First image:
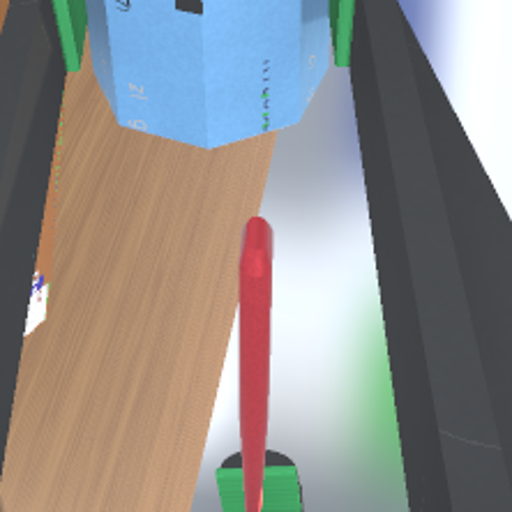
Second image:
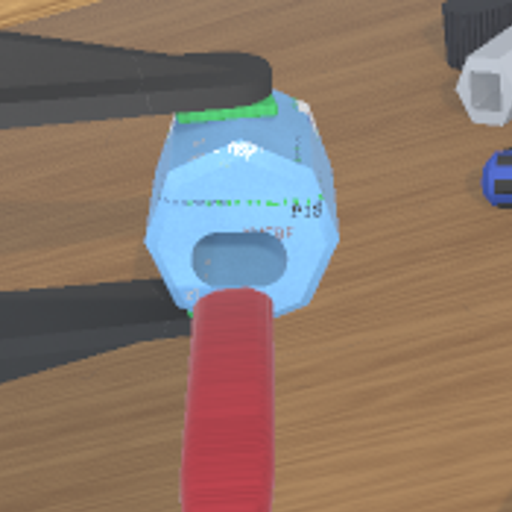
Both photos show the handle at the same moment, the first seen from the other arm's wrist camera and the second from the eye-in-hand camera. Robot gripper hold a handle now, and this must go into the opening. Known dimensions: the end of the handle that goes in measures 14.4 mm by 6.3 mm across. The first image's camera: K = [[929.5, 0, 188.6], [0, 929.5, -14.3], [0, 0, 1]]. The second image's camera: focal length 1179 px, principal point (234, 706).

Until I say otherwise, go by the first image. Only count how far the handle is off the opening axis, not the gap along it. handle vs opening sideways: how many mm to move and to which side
10.4 mm, left

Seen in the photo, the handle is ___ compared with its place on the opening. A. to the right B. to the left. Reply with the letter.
A
